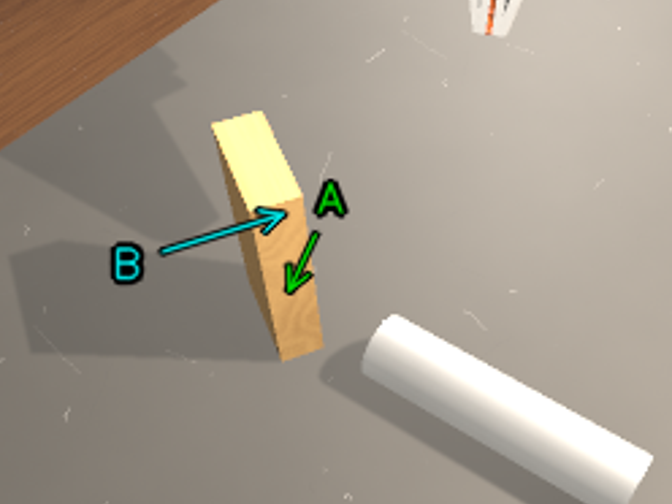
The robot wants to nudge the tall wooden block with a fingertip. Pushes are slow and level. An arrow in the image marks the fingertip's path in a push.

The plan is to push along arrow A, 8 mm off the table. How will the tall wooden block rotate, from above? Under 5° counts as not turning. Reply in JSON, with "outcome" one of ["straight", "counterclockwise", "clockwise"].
{"outcome": "counterclockwise"}
